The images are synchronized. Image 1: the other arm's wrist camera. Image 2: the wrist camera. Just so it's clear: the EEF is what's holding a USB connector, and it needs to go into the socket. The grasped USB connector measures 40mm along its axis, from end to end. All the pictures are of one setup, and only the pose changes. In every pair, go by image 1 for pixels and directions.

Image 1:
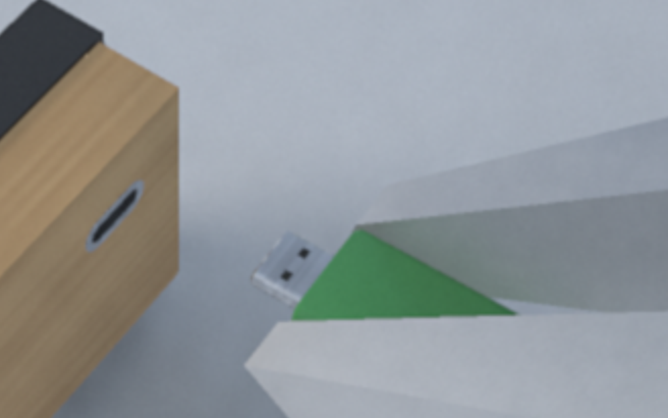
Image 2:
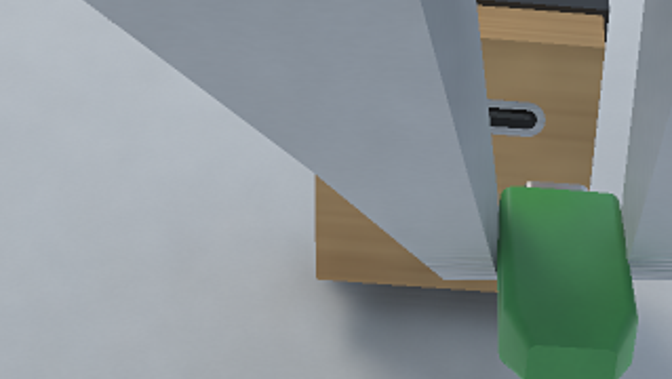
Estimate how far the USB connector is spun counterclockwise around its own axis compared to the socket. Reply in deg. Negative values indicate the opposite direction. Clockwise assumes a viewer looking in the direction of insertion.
-1

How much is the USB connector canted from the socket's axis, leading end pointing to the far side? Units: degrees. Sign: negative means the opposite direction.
-1
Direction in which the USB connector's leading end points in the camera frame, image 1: [-0.81, -0.45, 0.38]

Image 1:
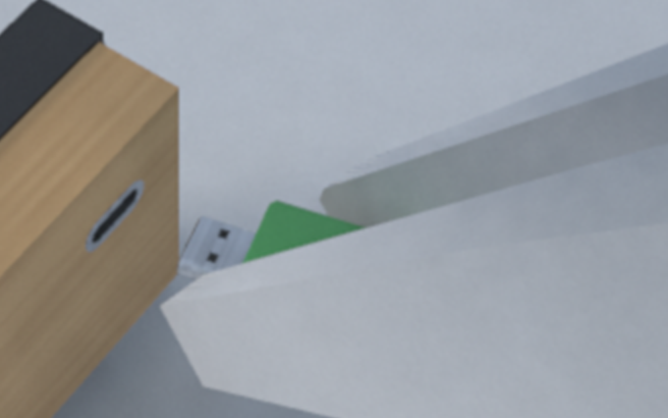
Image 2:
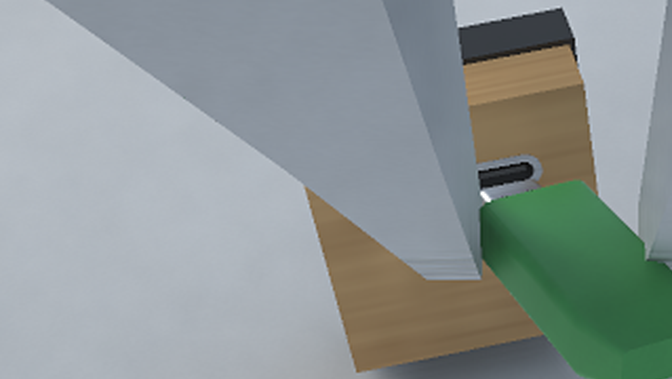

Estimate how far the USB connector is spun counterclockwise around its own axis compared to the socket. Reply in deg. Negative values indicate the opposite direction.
-7

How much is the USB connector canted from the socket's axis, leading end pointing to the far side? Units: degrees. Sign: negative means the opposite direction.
-9
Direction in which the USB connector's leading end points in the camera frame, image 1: [-0.93, -0.29, 0.24]
